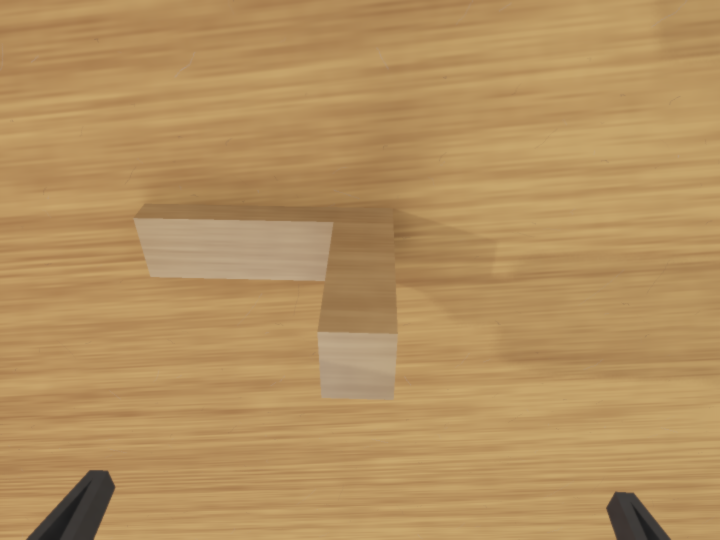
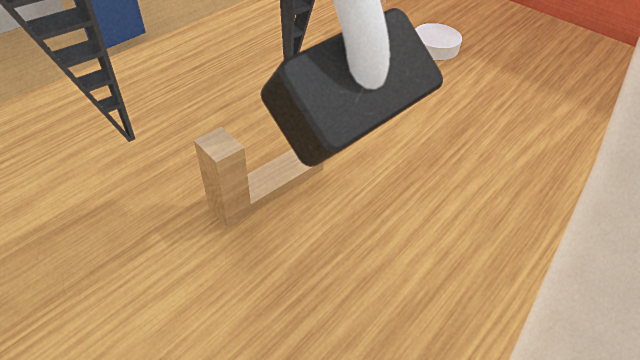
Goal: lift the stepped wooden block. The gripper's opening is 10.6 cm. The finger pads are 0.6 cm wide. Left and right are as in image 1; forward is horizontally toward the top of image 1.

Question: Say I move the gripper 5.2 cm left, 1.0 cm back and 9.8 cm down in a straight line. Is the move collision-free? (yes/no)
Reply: no
